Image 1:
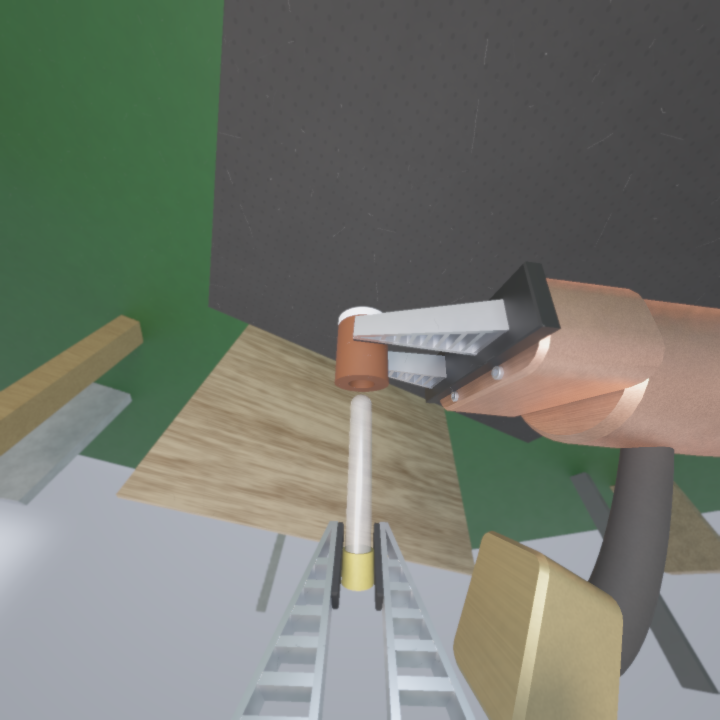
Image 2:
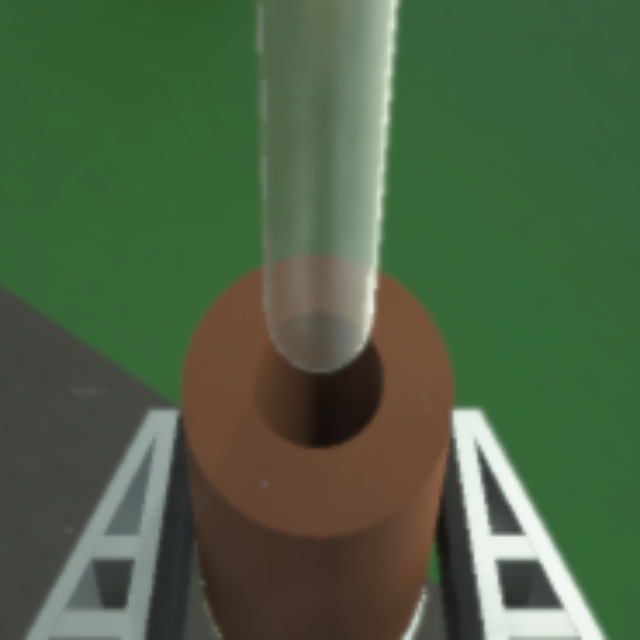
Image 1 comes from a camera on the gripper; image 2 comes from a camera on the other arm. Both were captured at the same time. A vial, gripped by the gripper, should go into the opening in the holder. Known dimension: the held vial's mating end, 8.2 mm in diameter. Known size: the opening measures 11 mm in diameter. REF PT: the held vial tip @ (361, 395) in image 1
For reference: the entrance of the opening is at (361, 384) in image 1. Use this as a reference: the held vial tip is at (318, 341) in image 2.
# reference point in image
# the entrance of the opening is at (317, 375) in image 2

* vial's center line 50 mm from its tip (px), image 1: (358, 549)
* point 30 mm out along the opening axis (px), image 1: (359, 464)
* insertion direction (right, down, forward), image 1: [0.02, -0.91, 0.41]
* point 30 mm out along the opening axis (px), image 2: (323, 100)
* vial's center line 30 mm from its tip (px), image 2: (325, 45)
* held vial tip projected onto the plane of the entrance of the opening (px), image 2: (317, 375)
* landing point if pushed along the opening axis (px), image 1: (361, 384)
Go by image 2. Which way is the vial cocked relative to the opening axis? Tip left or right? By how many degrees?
0 degrees
